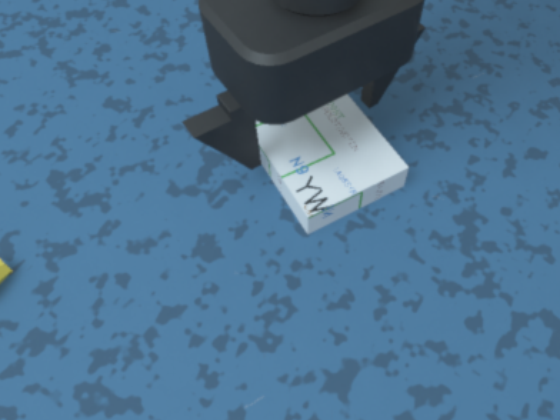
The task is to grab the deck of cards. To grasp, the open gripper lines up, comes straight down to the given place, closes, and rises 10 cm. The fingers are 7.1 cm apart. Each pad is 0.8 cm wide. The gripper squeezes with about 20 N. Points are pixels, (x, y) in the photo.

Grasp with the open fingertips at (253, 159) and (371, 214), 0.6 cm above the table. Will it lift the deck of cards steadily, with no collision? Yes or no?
No
